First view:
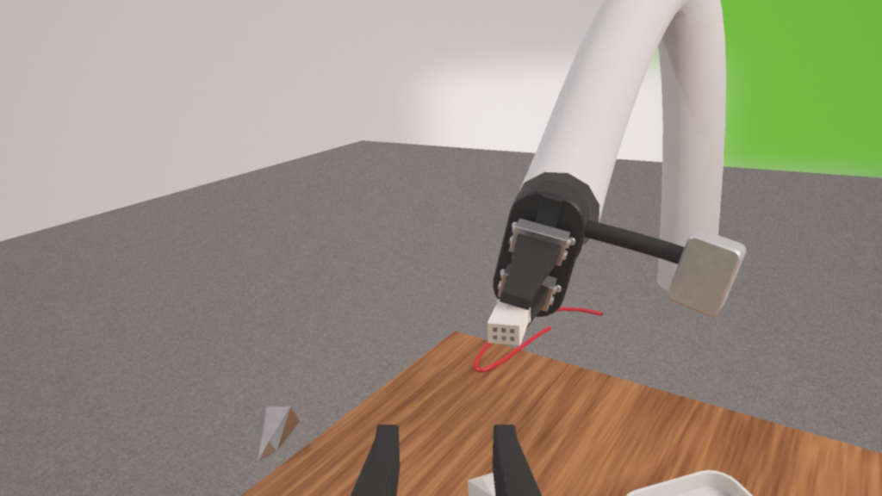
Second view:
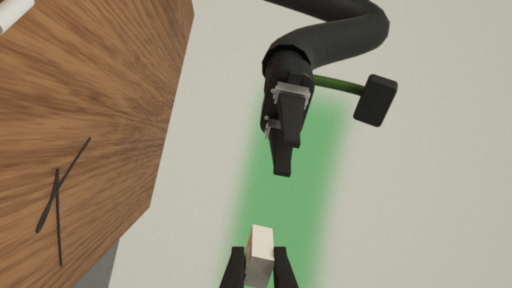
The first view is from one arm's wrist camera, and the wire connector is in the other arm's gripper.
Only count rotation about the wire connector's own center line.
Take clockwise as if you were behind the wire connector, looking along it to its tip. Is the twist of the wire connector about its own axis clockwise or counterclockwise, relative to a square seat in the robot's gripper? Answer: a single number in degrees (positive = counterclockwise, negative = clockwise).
-15

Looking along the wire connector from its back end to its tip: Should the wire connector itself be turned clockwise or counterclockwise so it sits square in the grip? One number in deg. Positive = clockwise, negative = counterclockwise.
-15
